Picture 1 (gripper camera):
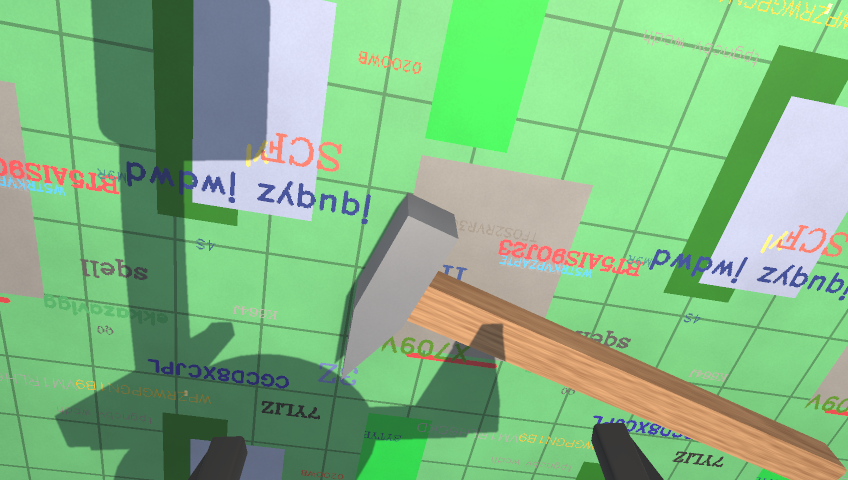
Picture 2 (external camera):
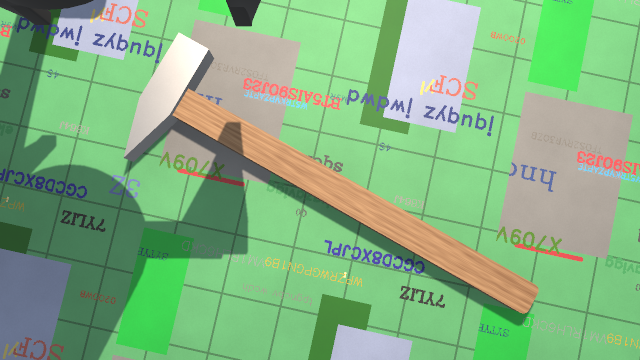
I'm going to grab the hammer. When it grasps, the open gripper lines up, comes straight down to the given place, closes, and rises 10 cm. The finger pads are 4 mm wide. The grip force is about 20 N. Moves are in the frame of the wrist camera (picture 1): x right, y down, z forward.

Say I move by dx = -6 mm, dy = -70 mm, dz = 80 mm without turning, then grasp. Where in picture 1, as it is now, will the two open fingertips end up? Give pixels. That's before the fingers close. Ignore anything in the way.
[291, 197] and [518, 191]

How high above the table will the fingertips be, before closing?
7 mm

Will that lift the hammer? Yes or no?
No

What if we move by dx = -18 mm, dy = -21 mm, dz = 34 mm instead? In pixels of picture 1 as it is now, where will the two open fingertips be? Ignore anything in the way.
[224, 341] and [506, 332]

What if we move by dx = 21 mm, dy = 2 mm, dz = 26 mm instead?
[339, 420] and [633, 409]
